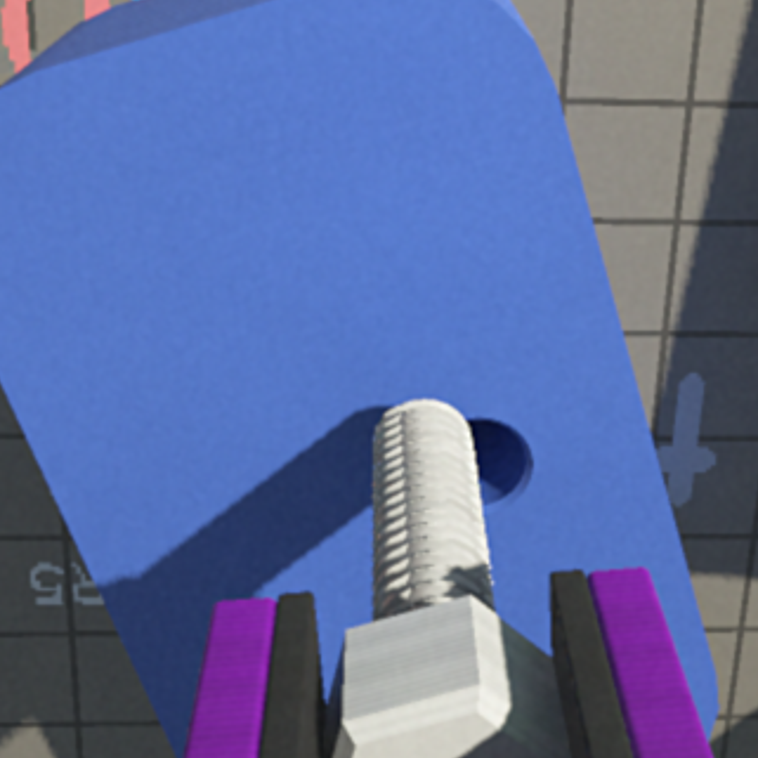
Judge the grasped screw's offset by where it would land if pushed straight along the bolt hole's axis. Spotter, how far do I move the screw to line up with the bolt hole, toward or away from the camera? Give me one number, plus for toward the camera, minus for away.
-5 mm

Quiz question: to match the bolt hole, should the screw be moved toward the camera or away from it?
Away from it

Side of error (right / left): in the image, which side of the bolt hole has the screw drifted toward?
Left
